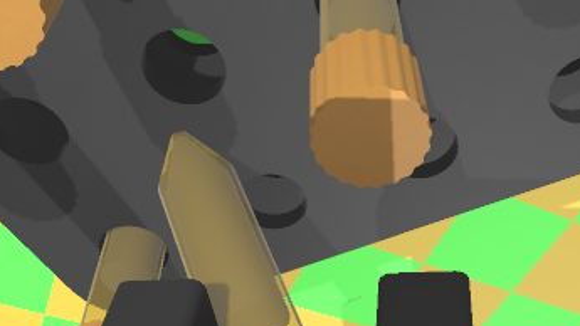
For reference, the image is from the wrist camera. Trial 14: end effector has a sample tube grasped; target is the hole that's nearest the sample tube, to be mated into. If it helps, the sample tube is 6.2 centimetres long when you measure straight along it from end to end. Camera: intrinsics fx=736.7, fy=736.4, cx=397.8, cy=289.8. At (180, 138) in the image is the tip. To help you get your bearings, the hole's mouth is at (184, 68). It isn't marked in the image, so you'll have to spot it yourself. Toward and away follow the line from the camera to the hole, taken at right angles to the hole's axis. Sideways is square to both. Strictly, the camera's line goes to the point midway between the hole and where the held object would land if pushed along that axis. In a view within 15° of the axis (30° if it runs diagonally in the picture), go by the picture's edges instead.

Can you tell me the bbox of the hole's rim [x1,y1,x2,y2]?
[141, 29, 225, 104]

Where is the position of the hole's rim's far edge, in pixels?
(176, 102)

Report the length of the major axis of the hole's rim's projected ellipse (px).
88 px

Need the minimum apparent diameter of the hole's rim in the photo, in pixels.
72 px

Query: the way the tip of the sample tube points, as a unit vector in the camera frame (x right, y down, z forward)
[-0.41, -0.76, 0.51]

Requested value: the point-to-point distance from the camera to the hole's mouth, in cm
11.9 cm

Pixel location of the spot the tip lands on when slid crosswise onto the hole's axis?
(174, 108)

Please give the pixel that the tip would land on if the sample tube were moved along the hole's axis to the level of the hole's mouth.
(189, 97)

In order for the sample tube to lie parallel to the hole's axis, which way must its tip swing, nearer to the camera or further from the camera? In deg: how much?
Further, 1°

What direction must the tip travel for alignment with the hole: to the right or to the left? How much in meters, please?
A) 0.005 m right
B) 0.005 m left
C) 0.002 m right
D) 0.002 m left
D

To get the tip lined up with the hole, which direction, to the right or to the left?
Left

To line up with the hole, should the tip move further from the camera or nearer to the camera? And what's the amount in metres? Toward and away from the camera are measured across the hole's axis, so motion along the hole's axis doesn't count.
Nearer, 0.005 m

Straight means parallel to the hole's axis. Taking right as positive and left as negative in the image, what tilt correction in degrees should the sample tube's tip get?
22°

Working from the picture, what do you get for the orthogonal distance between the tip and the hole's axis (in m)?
0.005 m
